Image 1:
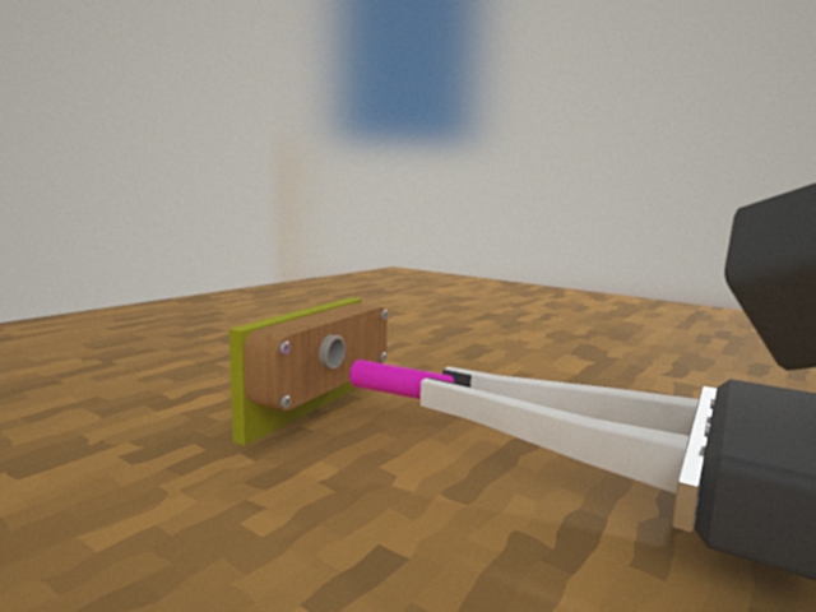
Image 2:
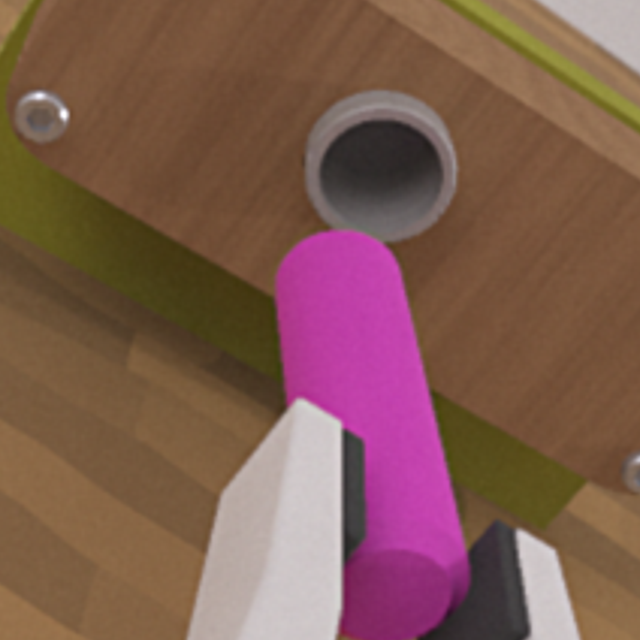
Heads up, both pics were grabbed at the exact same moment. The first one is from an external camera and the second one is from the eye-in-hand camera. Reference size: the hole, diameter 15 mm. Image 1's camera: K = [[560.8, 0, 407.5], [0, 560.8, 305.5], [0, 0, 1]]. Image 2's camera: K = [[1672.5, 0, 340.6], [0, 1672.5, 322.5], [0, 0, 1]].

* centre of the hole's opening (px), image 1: (336, 352)
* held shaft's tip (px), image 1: (354, 372)
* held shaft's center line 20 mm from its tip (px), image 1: (387, 379)
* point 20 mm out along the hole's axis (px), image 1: (367, 358)
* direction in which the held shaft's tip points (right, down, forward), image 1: [-0.91, -0.11, 0.40]
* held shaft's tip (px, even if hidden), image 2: (336, 277)
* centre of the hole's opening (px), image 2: (380, 177)
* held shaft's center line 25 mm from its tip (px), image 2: (357, 399)
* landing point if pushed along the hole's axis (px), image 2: (333, 230)
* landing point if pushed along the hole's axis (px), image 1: (335, 368)
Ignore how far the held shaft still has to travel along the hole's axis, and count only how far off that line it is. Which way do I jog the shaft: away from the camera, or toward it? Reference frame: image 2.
toward
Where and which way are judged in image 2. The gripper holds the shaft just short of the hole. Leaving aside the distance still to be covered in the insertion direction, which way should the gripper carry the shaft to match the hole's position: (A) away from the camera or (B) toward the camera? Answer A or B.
B
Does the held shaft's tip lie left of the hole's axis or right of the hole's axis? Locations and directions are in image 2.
left
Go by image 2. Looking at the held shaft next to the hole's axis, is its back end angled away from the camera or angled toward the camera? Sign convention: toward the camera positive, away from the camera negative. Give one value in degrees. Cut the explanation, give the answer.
-3
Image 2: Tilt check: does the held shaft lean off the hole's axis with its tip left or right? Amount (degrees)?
3° left
